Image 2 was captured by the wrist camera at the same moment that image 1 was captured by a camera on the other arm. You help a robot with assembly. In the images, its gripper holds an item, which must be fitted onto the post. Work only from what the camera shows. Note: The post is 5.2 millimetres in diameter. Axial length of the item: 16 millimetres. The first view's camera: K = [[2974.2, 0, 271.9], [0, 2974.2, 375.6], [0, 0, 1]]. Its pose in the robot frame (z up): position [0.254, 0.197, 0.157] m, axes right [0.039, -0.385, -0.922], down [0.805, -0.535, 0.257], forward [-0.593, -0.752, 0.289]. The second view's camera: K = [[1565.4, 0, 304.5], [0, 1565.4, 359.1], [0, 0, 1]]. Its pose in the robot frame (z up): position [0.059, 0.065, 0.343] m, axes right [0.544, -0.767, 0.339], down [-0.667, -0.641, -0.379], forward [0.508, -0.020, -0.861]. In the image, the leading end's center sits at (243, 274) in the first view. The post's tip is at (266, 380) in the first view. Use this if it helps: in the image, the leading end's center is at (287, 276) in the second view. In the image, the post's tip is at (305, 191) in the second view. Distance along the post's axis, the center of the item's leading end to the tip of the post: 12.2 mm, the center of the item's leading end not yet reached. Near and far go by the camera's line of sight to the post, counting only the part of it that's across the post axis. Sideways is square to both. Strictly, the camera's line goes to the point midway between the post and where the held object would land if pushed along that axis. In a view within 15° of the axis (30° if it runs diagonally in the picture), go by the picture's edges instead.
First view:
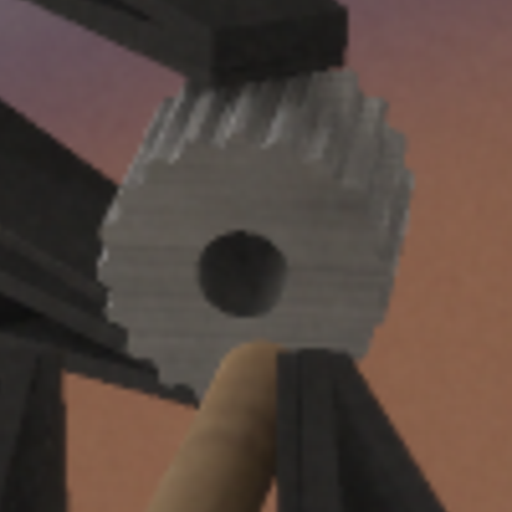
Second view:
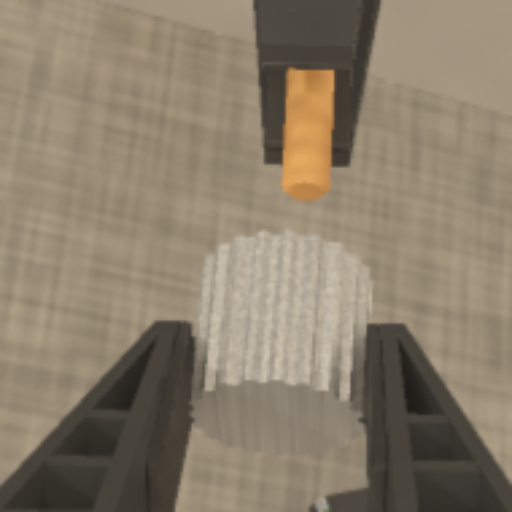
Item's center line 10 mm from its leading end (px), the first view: (264, 213)
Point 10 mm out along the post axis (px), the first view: (296, 314)
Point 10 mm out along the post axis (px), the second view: (302, 273)
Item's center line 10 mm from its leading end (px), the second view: (280, 362)
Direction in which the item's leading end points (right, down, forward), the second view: [0.06, -0.88, 0.46]
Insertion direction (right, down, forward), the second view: [0.04, -0.91, 0.42]
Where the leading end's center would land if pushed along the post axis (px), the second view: (292, 173)
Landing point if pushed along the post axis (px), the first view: (201, 353)
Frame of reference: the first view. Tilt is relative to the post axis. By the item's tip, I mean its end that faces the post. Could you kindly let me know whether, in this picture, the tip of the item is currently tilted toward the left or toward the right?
The tip is tilted toward the right.
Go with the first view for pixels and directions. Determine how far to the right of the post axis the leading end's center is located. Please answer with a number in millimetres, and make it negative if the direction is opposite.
-4
